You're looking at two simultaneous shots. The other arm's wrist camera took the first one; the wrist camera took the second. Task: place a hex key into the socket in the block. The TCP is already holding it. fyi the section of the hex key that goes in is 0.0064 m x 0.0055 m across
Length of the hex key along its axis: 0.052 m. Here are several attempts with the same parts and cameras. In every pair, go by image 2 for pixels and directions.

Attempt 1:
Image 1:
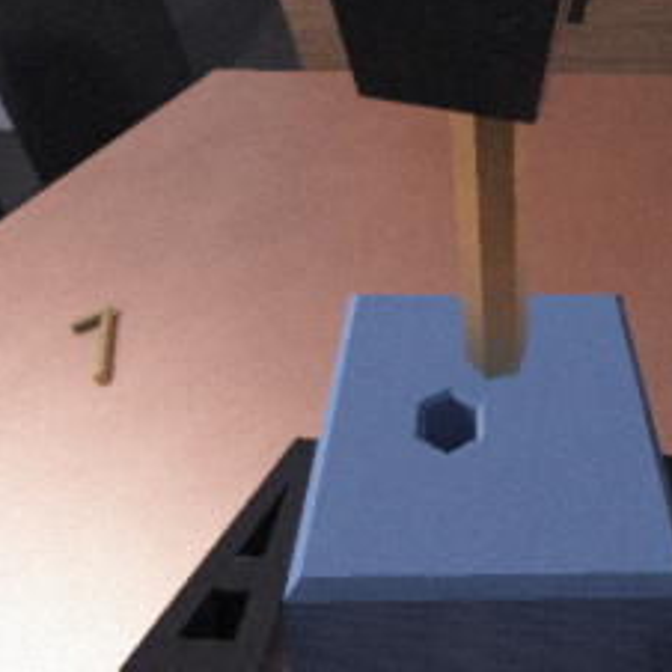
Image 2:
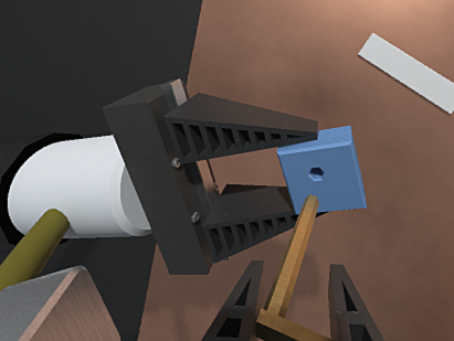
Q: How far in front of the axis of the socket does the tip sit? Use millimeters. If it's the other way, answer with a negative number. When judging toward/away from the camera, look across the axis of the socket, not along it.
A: -5
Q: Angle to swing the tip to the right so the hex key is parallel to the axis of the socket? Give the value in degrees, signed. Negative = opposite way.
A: -8
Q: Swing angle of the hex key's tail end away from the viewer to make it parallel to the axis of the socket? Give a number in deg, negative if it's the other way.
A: 0
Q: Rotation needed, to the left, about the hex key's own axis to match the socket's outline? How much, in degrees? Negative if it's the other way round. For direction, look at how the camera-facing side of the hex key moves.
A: 21
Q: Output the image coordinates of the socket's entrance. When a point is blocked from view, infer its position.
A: (316, 174)
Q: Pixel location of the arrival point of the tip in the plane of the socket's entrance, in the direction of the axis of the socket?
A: (314, 183)

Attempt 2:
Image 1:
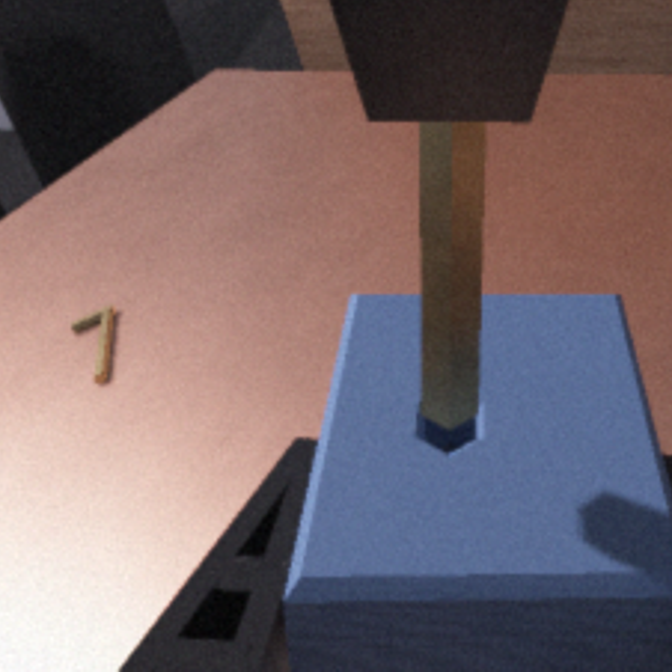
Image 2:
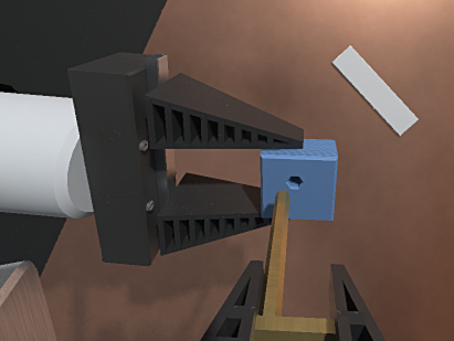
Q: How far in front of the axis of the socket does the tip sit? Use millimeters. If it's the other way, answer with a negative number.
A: 0
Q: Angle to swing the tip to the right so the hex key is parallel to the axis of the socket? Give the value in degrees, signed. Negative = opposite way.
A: 0
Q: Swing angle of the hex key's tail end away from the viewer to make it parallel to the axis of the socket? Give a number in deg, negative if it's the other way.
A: 0
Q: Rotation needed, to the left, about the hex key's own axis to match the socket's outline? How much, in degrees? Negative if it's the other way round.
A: 0
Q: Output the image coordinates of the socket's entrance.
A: (294, 182)
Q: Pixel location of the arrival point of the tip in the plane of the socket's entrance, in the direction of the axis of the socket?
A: (284, 182)

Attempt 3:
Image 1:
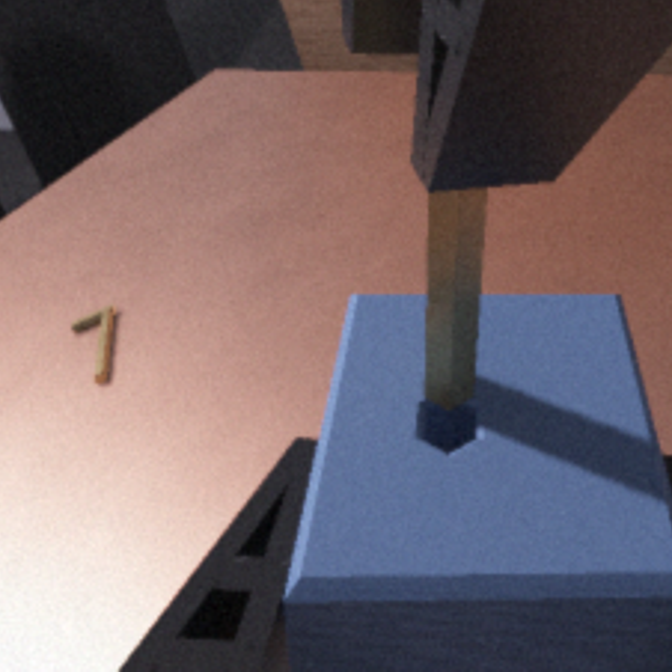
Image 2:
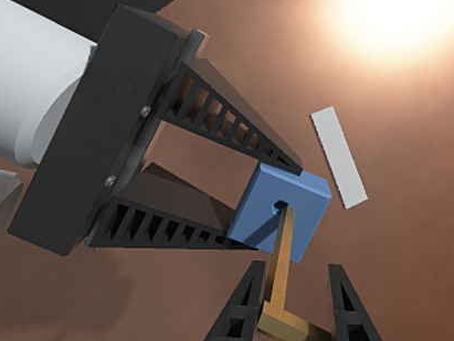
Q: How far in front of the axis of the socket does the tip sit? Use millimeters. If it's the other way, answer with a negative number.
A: -2
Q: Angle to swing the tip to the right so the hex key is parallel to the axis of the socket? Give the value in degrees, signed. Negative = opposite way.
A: -7
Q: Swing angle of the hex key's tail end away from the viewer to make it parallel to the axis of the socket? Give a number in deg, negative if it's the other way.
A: 2
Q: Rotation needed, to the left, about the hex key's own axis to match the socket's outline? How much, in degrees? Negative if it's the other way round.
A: -1
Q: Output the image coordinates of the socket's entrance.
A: (280, 208)
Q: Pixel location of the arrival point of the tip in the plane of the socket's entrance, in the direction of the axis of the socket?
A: (288, 211)

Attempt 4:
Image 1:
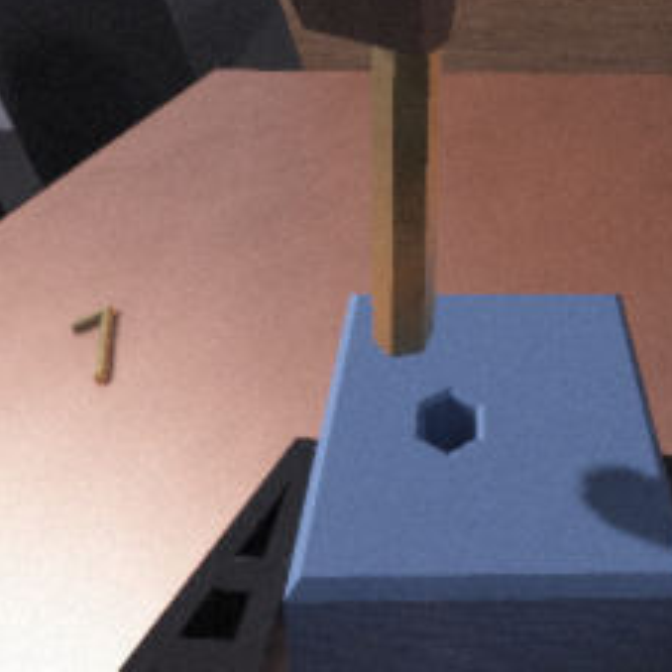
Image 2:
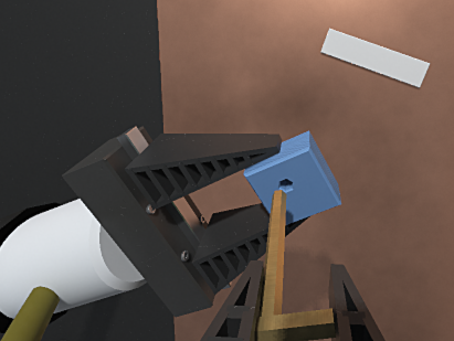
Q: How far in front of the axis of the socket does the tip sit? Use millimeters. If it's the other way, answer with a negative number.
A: 4
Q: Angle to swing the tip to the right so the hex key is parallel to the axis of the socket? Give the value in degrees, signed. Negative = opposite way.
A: 2
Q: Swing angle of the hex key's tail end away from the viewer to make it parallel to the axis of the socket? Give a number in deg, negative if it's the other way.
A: 0
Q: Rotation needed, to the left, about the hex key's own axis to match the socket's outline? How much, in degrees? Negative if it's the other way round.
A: 17
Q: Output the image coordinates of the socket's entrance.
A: (286, 185)
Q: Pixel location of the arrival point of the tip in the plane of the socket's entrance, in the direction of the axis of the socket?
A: (281, 178)

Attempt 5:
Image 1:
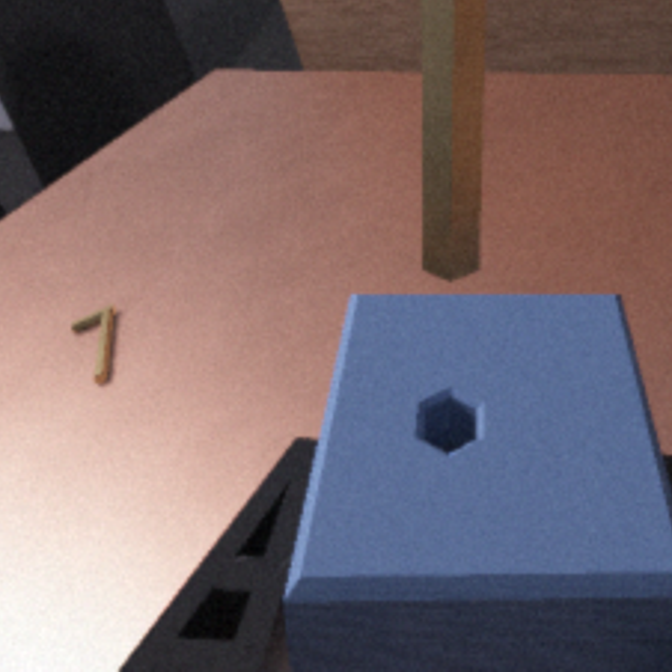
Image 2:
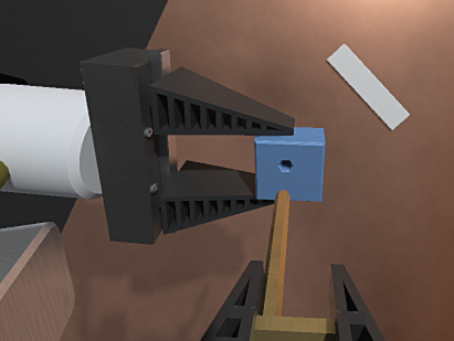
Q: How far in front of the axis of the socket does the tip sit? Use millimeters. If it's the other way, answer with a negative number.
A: 0
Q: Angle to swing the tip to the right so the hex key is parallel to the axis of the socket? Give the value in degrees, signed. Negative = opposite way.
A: 0
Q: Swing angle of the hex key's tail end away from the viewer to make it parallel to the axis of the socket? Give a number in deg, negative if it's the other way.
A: 0
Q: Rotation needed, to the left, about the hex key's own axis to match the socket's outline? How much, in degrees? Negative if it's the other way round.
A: 0
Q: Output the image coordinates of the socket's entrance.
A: (286, 166)
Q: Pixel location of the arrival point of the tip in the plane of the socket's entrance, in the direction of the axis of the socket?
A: (286, 166)

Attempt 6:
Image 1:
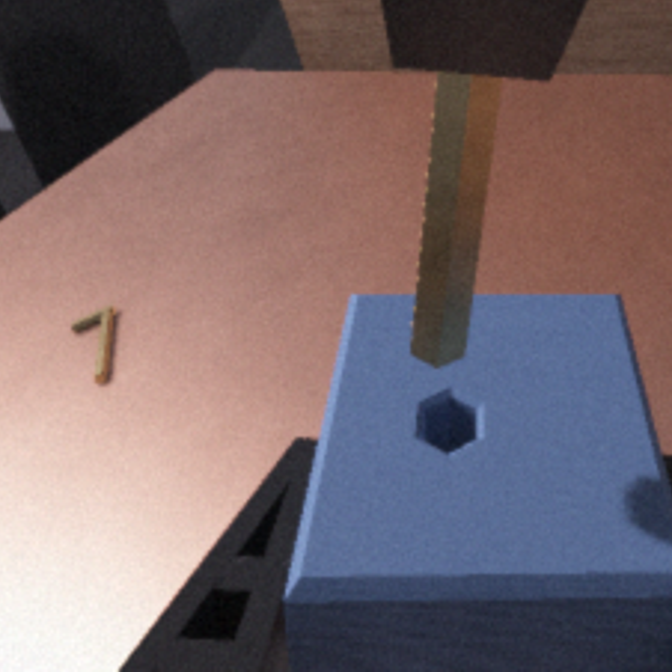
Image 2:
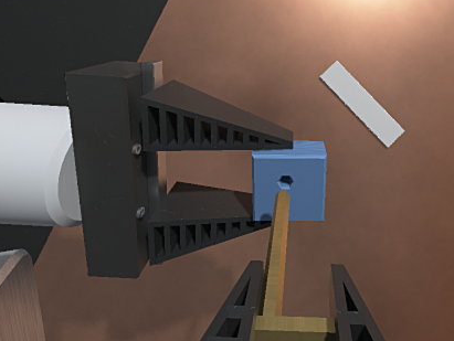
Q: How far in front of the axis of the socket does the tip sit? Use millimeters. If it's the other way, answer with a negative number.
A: 1
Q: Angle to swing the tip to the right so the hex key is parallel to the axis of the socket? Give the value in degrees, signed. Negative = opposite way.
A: -2
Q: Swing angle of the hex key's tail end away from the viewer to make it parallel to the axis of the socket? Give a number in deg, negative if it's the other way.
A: -5
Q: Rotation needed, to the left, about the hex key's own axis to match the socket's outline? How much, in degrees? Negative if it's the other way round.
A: -1
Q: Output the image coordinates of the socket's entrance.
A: (285, 182)
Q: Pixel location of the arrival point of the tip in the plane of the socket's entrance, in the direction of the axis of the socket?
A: (283, 179)
